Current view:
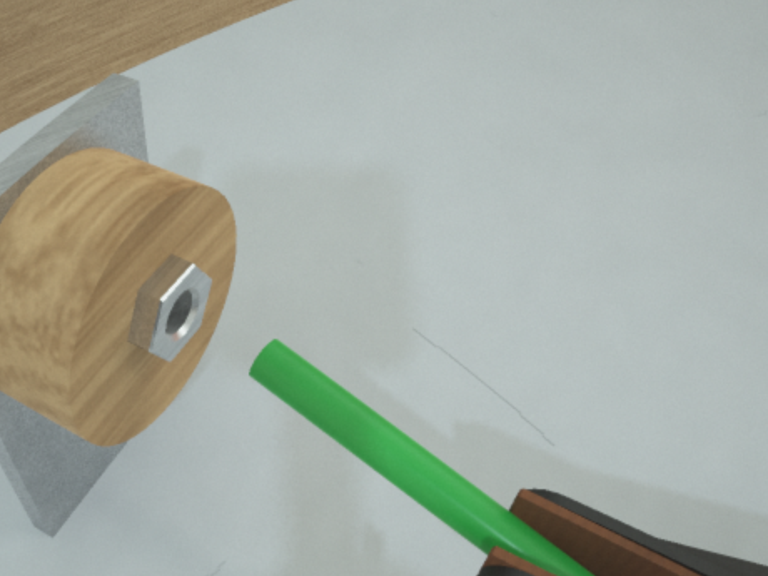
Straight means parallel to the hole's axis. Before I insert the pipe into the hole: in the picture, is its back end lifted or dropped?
Dropped

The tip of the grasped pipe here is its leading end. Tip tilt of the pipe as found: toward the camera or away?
As found, the tip is tilted 2.8° toward the camera.

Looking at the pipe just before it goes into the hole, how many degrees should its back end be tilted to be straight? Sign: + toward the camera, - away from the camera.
+2.8°

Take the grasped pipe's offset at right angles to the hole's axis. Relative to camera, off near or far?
Far

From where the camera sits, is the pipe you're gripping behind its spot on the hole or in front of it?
Behind

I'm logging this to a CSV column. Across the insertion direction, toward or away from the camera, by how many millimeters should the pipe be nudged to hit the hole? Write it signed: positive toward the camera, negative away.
6

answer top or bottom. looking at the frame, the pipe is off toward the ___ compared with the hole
bottom

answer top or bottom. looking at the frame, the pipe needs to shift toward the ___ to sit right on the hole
top
